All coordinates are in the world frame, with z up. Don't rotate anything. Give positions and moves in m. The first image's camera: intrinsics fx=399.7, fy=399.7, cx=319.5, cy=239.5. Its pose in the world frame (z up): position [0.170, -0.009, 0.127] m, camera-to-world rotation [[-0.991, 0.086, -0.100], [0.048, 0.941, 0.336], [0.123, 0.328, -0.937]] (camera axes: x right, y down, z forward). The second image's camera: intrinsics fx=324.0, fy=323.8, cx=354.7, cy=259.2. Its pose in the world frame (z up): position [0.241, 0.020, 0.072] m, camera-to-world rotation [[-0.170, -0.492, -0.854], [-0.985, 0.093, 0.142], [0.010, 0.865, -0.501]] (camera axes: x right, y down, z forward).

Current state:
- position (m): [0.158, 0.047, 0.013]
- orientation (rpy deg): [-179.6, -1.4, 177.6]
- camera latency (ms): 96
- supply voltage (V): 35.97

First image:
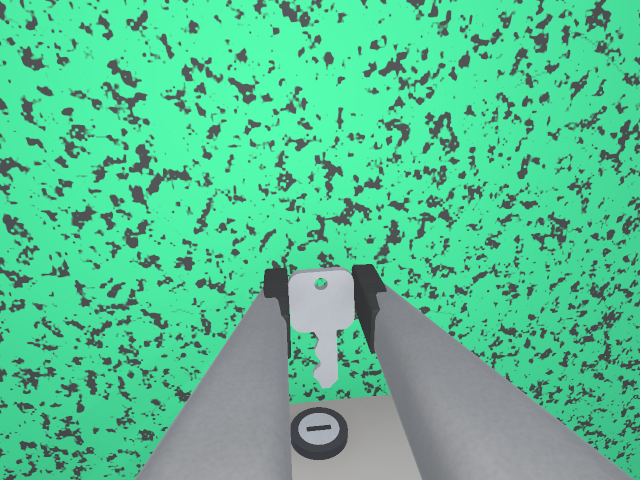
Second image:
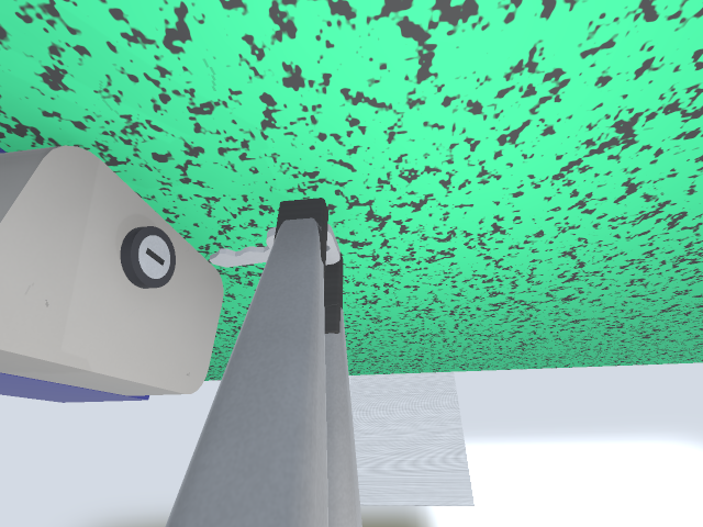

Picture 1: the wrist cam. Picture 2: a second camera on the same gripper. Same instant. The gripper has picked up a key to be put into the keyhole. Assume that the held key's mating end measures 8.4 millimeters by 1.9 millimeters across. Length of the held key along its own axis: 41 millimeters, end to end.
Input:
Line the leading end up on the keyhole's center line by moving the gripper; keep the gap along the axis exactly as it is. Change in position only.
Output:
[0.002, 0.000, -0.001]
